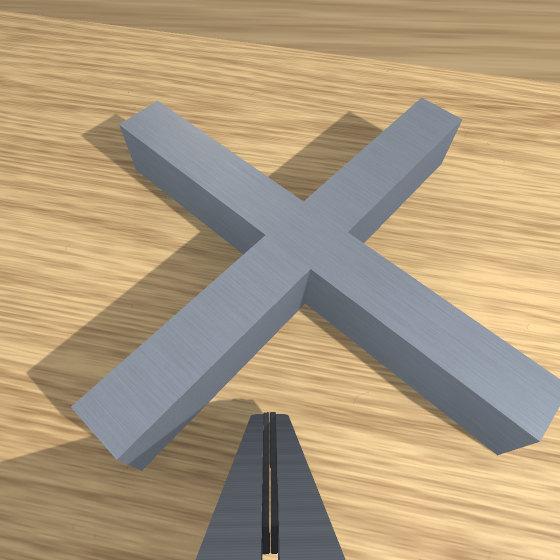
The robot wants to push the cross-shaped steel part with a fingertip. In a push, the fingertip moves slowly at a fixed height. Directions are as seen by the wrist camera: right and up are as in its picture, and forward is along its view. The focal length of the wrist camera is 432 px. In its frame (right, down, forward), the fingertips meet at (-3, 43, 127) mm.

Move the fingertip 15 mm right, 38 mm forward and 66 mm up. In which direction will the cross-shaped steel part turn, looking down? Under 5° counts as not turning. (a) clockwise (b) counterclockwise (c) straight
c

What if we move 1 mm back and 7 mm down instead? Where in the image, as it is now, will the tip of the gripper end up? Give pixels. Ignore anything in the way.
(269, 451)
